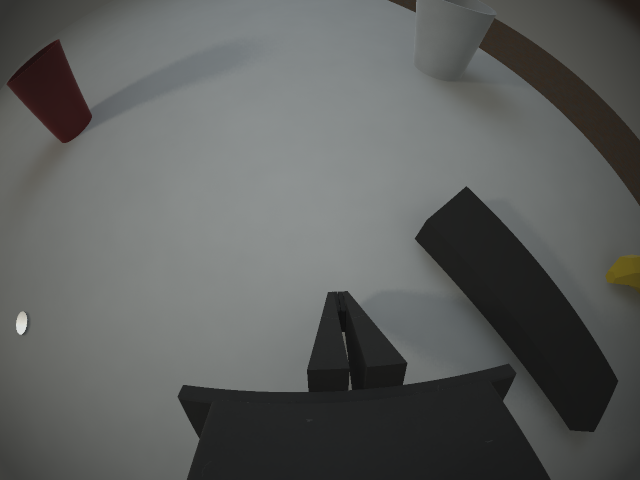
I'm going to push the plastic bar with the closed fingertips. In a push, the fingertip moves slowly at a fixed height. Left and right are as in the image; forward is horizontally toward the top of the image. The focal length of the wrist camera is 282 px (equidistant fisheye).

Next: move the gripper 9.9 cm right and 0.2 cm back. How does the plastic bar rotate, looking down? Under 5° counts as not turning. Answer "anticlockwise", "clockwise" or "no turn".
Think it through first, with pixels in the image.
The push goes from [337, 301] to [505, 296].
In the image, it goes mostly right.
The center of mass is at [535, 318].
The push's line passes above the center of mass.
Pushing right, above the center of mass, turns it clockwise.
Answer: clockwise

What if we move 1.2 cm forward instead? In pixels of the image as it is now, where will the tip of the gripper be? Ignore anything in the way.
[337, 278]

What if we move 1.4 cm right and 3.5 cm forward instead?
[362, 238]

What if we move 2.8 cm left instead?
[281, 301]

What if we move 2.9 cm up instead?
[341, 285]

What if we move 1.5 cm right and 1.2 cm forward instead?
[365, 279]

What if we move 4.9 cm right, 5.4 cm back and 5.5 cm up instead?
[502, 412]
